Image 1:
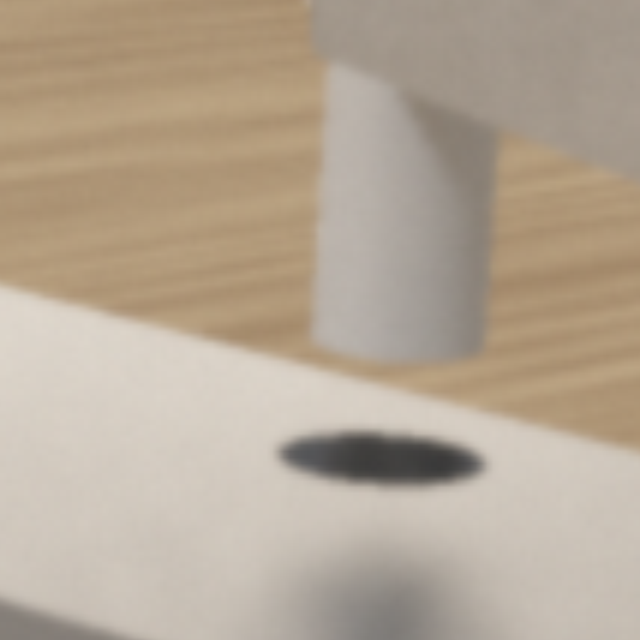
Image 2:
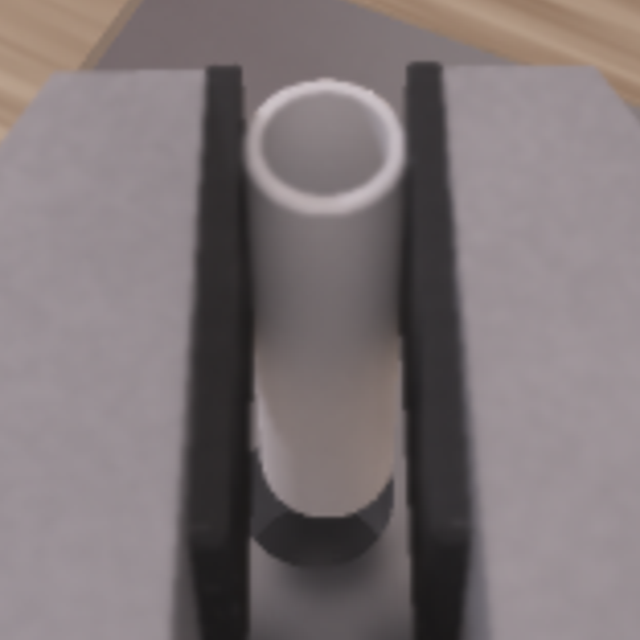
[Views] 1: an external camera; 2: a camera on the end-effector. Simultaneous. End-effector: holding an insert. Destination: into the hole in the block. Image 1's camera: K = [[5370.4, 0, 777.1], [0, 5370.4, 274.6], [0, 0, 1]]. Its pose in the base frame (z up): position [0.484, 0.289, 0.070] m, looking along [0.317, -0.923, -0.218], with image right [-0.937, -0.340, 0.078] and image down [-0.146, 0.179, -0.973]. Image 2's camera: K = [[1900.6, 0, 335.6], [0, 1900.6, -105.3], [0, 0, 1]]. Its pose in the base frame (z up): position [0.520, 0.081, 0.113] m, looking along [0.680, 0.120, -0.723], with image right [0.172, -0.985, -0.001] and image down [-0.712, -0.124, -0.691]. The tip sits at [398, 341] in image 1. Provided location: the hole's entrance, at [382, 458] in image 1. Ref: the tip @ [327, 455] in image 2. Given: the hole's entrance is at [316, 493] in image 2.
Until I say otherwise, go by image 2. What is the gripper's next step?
Shift the insert 0.1 cm left. Then guide it straight in.

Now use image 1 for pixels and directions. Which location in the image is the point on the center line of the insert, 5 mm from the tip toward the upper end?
[406, 223]

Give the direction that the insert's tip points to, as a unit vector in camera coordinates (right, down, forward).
[-0.08, 0.97, 0.22]

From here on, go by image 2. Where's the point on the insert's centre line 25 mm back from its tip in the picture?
[325, 187]

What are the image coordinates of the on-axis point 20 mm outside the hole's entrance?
[312, 302]

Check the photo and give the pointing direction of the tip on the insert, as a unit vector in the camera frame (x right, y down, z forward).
[0.00, 0.69, 0.72]

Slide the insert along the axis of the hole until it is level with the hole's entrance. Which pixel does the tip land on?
[327, 496]

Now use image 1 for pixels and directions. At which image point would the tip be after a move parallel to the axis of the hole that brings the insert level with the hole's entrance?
[391, 455]
